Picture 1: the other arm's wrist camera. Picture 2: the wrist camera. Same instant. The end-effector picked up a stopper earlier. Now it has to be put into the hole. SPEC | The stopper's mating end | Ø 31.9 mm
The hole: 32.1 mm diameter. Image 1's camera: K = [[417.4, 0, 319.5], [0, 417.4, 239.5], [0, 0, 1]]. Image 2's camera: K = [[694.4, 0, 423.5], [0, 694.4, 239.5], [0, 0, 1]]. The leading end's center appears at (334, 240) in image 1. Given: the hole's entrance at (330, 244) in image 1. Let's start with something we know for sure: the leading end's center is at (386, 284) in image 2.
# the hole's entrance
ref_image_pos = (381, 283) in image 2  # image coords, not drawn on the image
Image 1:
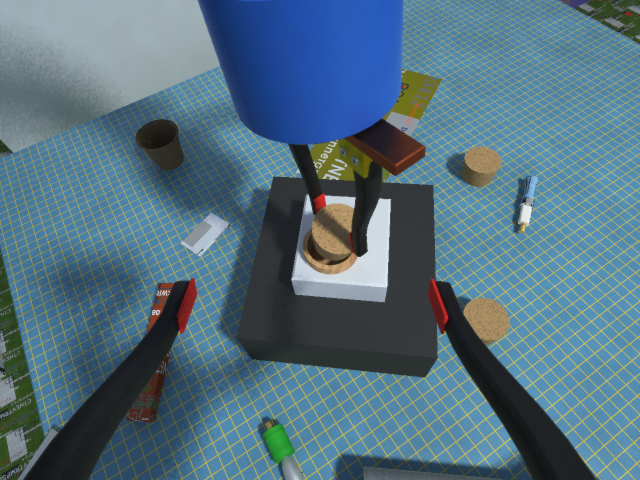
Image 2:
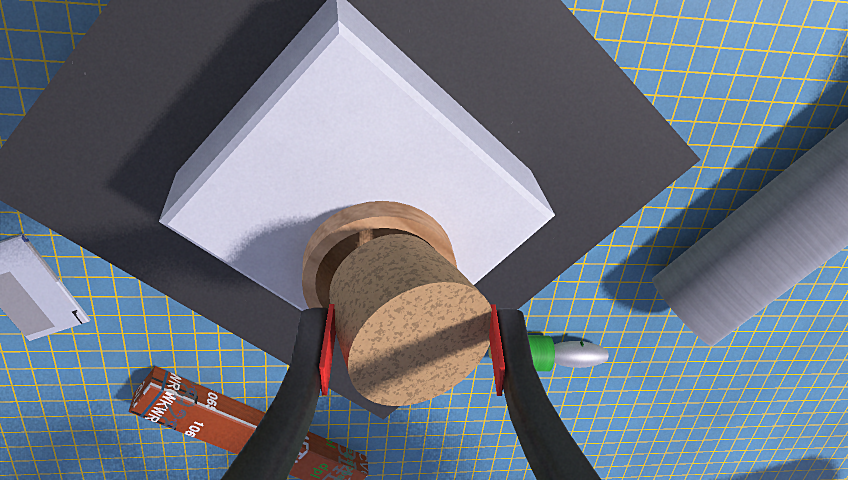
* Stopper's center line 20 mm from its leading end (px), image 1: (338, 230)
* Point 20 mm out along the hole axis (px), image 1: (329, 228)
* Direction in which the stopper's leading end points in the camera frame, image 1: [-0.09, 0.32, 0.94]
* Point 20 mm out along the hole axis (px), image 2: (387, 336)
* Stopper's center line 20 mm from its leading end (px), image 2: (417, 336)
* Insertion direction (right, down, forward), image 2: [-0.13, -0.55, 0.83]
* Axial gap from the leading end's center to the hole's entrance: 0.0039 m
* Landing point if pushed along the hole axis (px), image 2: (384, 274)
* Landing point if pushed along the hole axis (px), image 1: (334, 243)
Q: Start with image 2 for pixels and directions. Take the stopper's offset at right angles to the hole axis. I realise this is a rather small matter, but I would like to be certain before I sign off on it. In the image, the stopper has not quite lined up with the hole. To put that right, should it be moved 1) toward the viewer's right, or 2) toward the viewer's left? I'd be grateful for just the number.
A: 2
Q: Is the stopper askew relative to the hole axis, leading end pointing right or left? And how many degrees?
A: Left, 15°
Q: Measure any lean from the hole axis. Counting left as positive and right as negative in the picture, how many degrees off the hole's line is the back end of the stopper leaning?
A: -15°
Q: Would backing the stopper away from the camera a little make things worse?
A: No
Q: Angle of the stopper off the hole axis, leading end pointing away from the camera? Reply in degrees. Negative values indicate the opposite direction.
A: -2
